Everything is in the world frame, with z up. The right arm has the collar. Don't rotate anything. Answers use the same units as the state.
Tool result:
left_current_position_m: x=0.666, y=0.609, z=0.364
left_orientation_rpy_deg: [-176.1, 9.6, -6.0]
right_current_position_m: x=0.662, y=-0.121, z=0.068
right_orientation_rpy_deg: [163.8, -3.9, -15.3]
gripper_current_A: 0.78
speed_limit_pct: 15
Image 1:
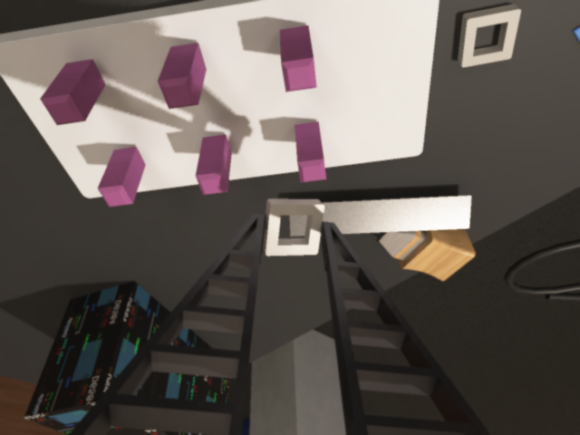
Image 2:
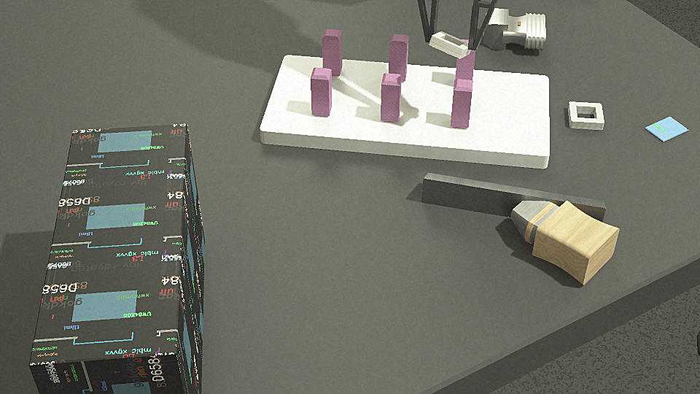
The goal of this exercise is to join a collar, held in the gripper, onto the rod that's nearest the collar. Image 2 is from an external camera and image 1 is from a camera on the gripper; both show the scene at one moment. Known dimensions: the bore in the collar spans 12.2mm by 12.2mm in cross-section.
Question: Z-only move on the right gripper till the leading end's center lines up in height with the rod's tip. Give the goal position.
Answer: x=0.662, y=-0.121, z=0.043
